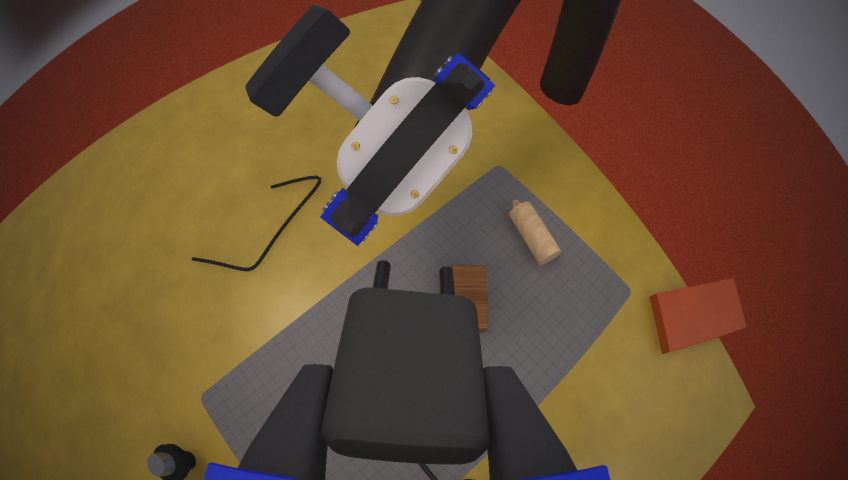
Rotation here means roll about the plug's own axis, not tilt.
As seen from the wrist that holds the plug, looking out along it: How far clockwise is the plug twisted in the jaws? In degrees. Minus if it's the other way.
+4
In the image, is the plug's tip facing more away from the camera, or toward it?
away
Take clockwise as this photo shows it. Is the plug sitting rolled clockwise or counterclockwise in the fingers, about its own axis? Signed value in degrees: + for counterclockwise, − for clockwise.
-4
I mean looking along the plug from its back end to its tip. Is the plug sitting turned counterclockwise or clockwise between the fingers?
clockwise
